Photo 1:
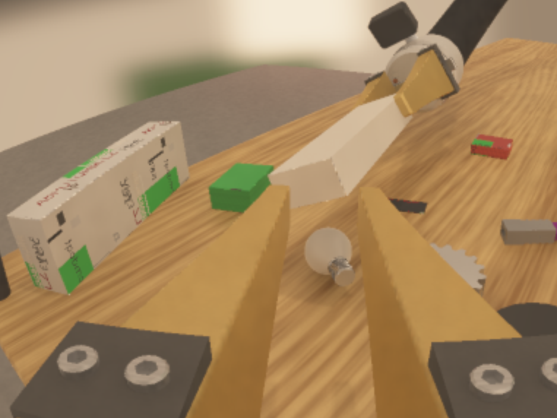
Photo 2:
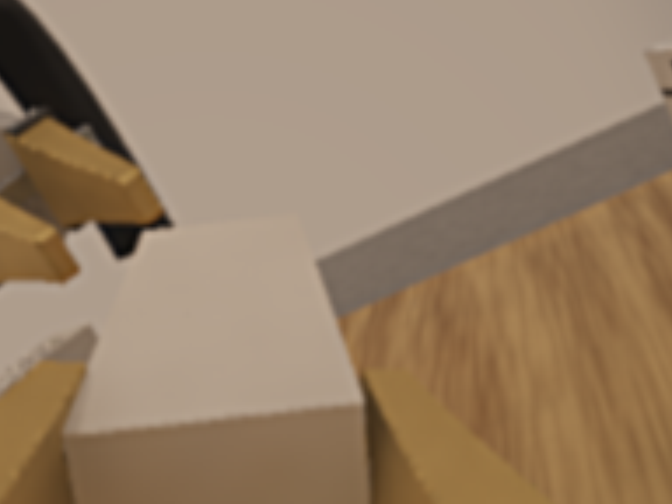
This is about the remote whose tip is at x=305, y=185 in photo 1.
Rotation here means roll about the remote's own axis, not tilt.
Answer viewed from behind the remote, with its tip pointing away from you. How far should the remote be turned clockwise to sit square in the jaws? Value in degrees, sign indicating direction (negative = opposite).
8

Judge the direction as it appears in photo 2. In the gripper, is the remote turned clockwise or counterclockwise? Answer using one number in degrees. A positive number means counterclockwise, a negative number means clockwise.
8

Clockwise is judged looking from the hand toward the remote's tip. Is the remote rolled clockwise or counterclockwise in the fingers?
counterclockwise

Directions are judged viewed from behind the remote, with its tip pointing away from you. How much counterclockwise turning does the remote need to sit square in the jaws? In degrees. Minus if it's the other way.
-8
